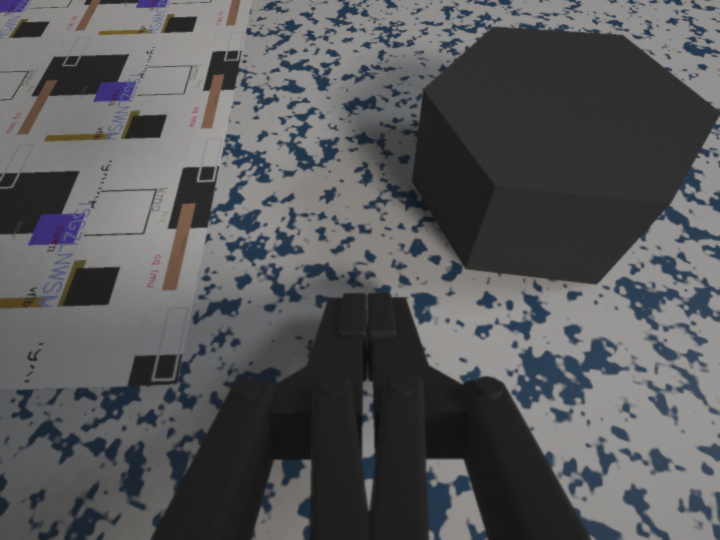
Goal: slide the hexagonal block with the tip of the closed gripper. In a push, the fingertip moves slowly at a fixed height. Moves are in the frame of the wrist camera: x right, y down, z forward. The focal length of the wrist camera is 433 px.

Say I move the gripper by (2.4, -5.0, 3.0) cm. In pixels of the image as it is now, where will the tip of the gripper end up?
(435, 159)

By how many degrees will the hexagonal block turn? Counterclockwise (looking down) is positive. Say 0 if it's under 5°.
-24

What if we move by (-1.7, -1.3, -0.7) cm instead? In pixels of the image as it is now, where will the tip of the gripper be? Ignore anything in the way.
(301, 265)

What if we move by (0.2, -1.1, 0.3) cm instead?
(375, 273)
